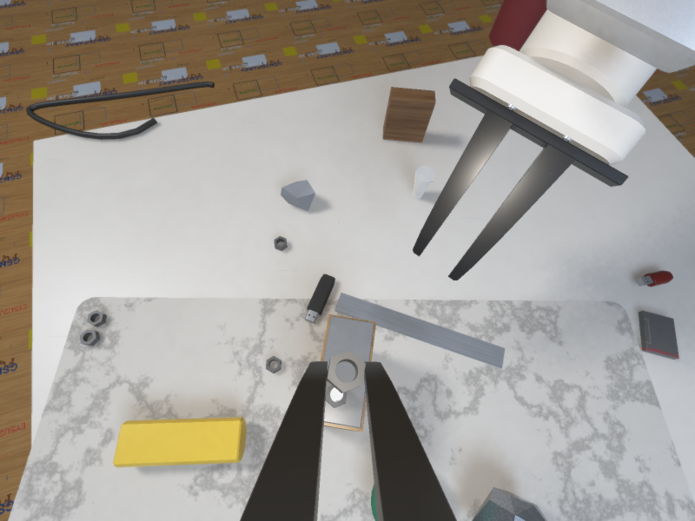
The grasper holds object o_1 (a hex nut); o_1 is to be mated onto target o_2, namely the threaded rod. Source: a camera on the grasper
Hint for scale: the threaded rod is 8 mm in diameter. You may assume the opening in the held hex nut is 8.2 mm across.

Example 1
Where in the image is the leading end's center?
(344, 372)
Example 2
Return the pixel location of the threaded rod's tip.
(337, 393)
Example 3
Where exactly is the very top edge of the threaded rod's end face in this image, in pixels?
(337, 387)
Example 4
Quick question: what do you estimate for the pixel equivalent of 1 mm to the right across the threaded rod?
1.7
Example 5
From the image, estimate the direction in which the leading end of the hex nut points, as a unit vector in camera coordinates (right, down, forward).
[-0.11, 0.39, 0.91]
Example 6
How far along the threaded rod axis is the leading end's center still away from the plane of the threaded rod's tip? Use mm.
Can't tell exactly when looking along the axis: about 73 to 97 mm. A look from the side would settle it.
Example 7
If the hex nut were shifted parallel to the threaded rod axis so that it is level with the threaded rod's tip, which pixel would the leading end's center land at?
(336, 393)
